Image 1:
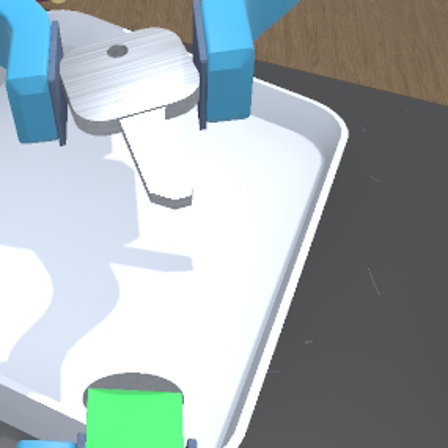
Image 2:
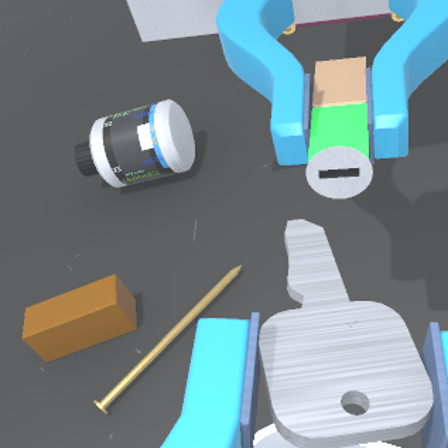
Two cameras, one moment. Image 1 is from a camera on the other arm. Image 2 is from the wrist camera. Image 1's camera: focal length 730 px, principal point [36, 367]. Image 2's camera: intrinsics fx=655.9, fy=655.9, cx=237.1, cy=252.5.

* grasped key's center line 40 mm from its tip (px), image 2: [354, 409]

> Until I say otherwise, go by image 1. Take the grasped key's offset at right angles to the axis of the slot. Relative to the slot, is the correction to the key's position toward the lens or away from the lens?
Away from the lens

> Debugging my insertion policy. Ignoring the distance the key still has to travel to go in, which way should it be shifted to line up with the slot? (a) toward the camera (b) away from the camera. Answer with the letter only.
b
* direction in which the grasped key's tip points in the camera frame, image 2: [-0.15, -0.68, 0.72]
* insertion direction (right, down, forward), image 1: [-0.08, 0.83, -0.56]

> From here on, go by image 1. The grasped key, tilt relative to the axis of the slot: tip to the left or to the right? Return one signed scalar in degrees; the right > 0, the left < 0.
15
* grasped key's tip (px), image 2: [294, 224]
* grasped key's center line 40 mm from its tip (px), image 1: [118, 58]
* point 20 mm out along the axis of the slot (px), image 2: [337, 234]
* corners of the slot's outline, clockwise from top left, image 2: [318, 170], [359, 167], [359, 176], [319, 178]

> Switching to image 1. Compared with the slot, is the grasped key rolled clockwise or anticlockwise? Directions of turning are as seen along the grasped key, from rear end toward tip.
clockwise

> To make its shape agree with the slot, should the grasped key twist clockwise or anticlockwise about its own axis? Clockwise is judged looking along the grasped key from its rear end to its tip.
anticlockwise
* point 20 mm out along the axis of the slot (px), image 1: [133, 296]
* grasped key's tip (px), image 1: [183, 202]
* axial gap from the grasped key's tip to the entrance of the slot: 29.5 mm
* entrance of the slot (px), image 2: [339, 173]
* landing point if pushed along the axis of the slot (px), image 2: [303, 132]
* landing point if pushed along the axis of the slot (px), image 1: [191, 357]
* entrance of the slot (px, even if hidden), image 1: [132, 400]

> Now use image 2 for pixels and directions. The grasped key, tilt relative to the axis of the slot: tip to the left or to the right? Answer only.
left

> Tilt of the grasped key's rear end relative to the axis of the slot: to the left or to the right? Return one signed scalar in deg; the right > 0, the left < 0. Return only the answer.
15
